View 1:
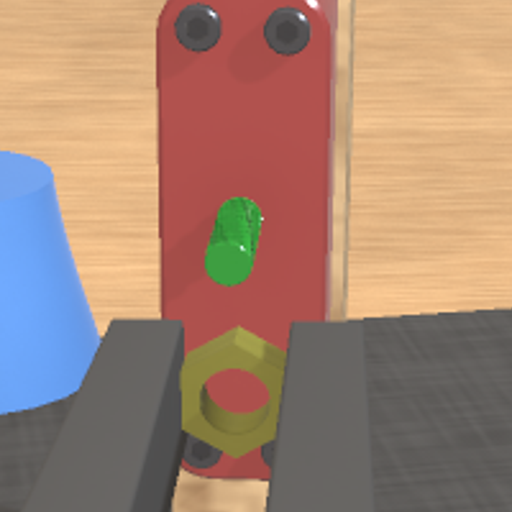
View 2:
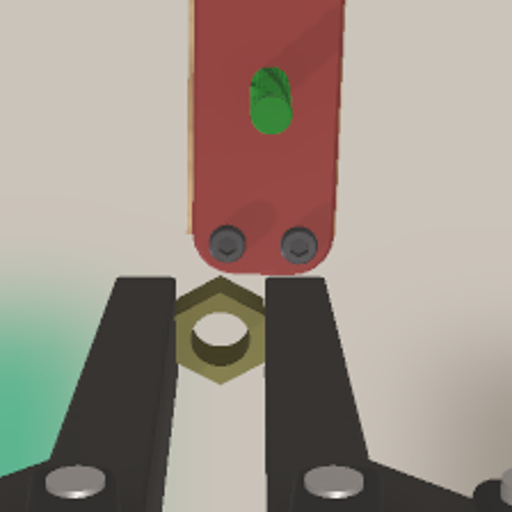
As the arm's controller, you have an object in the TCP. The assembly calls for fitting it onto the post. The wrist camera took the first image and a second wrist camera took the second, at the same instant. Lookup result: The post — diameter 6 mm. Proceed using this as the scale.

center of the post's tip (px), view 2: [271, 115]
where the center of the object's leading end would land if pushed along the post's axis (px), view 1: [277, 194]
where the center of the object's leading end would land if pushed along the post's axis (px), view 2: [227, 176]
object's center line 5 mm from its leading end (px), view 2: [220, 339]
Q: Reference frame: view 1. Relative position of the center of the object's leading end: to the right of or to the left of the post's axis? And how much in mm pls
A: 4.0 mm right
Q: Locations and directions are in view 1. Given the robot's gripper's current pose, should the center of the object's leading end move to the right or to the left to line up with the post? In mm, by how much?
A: 4.0 mm left
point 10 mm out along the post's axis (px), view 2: [272, 133]
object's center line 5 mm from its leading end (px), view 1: [234, 401]
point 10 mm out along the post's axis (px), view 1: [220, 294]
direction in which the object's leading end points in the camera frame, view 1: [0.00, -0.36, 0.93]
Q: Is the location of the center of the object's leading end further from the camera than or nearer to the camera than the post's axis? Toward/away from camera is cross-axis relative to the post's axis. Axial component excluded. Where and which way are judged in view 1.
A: nearer
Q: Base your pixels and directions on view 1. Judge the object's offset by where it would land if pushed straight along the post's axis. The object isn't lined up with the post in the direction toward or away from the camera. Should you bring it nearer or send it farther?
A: Farther
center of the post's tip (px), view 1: [228, 264]
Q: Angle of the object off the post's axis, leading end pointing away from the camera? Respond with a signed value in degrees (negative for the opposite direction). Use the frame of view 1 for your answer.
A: +2
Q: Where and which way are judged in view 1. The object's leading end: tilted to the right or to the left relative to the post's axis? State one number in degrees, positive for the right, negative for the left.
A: +1
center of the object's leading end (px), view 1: [240, 381]
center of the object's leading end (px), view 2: [220, 320]
